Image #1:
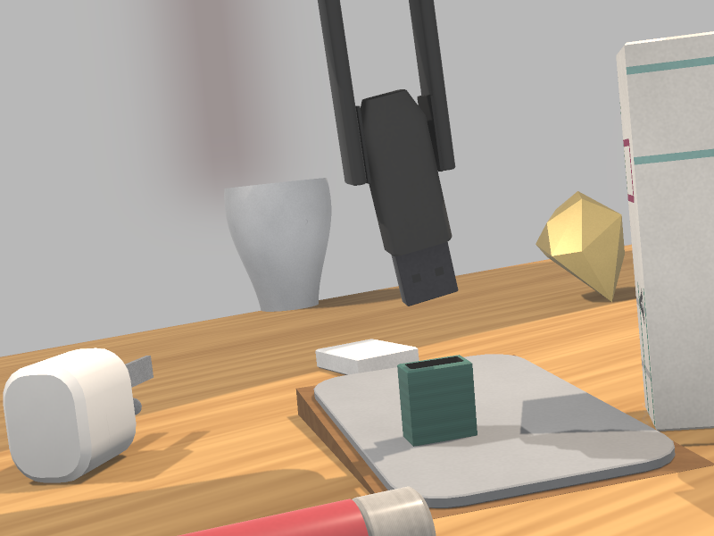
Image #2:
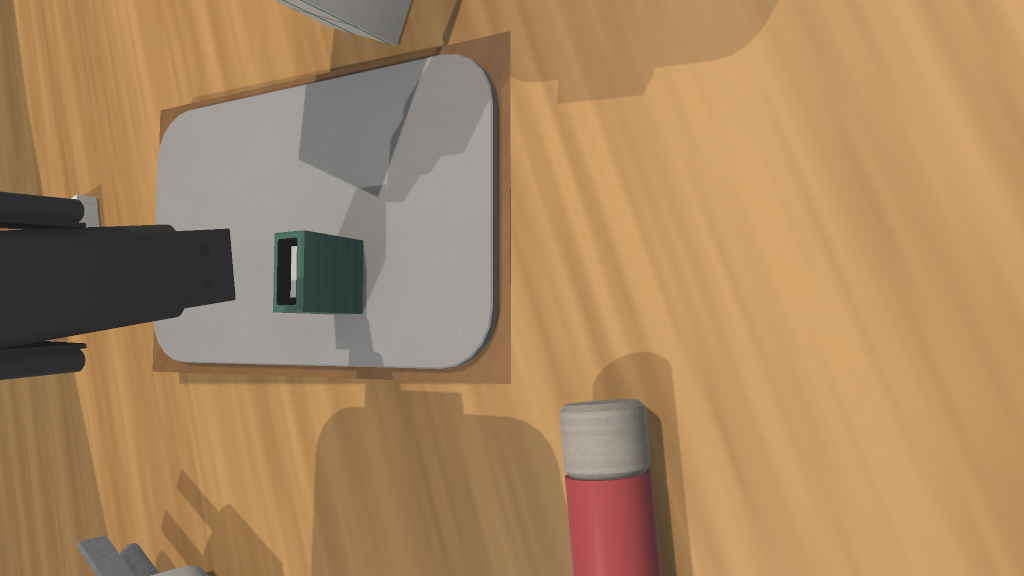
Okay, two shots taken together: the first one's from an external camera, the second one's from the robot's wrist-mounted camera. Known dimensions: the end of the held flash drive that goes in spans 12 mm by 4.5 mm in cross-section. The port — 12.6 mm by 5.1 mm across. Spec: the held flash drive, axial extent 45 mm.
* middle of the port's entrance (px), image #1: (434, 362)
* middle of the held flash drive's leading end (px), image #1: (430, 296)
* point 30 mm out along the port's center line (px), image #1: (424, 229)
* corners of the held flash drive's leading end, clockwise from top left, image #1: (402, 302), (452, 286), (459, 291), (407, 307)
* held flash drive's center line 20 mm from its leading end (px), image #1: (410, 210)
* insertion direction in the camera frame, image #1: [0.09, 0.98, 0.16]
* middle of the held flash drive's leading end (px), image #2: (223, 264)
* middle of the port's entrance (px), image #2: (287, 271)
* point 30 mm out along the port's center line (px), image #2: (138, 256)
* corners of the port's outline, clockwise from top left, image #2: (277, 239), (297, 237), (296, 304), (276, 305)
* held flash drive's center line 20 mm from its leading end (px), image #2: (116, 276)
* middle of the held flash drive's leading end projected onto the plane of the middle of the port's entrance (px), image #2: (290, 271)
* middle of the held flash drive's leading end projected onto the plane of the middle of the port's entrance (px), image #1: (435, 363)

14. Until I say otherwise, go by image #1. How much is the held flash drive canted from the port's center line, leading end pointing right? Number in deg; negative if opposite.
8.1

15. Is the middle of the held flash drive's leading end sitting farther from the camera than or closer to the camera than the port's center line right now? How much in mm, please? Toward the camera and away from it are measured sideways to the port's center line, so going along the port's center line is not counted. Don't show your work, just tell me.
0.9 mm closer

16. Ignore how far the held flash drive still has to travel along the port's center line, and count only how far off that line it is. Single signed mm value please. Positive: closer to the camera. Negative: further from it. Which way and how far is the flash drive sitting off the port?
0.9

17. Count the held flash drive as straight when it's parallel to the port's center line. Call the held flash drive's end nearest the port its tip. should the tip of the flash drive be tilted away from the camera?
no

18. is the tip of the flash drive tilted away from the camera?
yes
